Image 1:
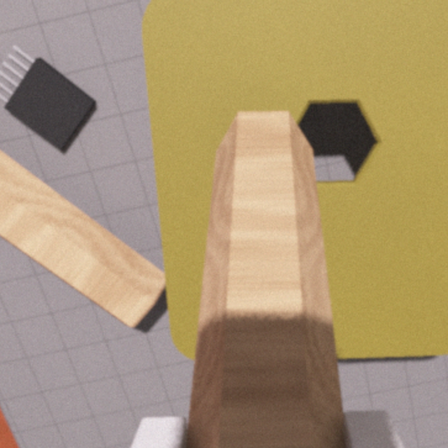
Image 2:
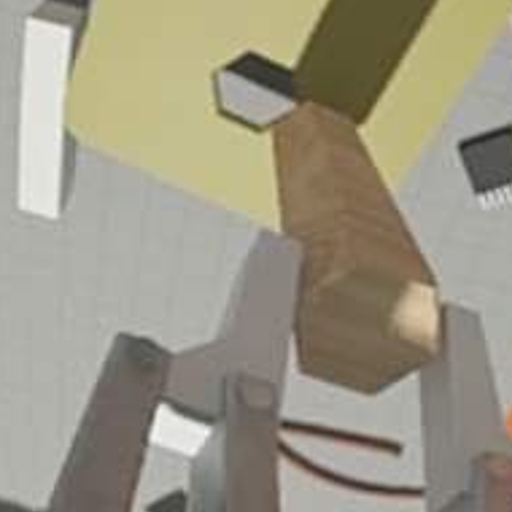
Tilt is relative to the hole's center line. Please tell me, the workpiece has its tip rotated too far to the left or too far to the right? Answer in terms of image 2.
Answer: Too far to the left.

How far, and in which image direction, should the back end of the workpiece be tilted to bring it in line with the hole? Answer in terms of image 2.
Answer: 5° to the left

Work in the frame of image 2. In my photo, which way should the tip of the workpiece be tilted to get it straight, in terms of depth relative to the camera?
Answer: Toward the camera

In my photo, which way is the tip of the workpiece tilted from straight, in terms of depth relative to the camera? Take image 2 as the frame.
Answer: Away from the camera

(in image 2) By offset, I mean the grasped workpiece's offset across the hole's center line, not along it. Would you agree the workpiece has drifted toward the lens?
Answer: No

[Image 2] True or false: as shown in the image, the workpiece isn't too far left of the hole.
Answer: True

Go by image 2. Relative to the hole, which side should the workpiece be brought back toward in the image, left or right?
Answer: Left

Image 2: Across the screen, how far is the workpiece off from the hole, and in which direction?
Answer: 20.4 mm to the right
